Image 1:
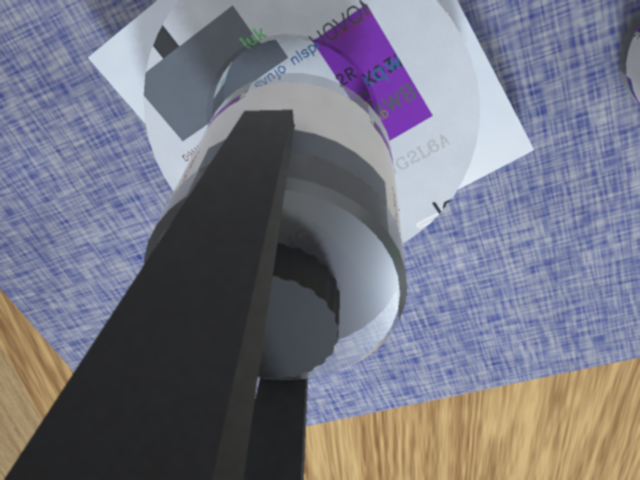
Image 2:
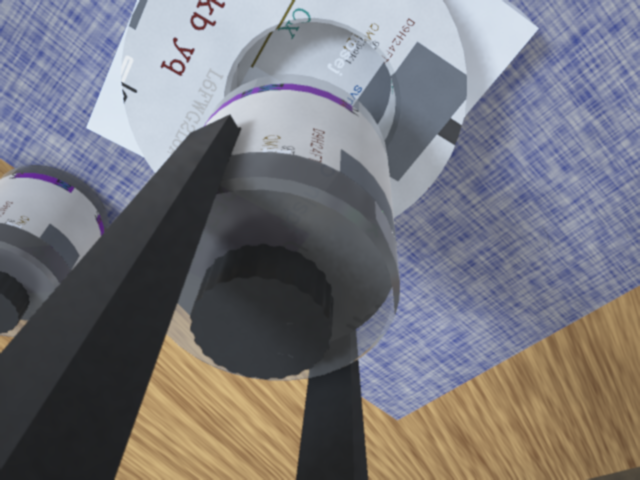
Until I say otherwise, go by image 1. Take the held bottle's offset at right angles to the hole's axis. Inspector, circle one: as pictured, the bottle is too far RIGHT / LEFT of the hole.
Right
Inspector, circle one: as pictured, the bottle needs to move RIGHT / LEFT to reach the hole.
Left
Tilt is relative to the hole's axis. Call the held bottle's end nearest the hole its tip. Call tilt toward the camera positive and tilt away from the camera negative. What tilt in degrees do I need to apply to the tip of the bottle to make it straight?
-2°
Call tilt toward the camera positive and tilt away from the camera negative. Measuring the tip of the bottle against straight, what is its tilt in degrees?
+2°
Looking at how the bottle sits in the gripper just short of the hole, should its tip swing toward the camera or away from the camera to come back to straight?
Its tip should swing 2° away from the camera.
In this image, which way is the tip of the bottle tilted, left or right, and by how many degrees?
Left, 2 degrees
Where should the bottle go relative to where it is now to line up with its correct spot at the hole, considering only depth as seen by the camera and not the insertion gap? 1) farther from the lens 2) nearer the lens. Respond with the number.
1
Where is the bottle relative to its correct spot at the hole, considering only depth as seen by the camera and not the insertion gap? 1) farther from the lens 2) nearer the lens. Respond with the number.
2
